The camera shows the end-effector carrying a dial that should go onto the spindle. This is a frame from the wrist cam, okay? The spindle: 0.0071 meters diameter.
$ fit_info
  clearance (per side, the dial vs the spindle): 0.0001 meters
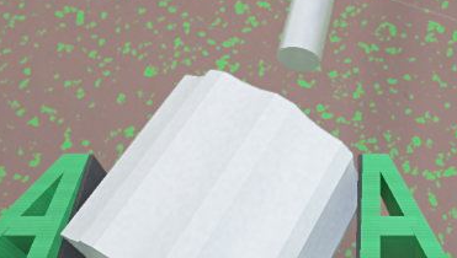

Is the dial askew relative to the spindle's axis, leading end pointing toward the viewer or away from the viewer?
toward

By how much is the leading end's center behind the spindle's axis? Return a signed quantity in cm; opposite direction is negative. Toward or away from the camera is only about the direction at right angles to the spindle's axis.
-0.36

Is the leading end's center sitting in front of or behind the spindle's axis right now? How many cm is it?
0.36 cm in front

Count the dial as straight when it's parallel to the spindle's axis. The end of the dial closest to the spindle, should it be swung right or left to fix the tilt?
It should be swung left.

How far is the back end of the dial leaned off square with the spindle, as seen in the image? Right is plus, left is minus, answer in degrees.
-18.5°

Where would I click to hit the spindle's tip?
[298, 59]

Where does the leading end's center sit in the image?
[273, 137]

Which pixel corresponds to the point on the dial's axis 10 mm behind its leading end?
[233, 200]

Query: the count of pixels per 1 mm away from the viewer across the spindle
3.3

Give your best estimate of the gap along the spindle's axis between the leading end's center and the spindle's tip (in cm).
1.54

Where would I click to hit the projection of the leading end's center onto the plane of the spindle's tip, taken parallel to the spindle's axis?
[296, 46]
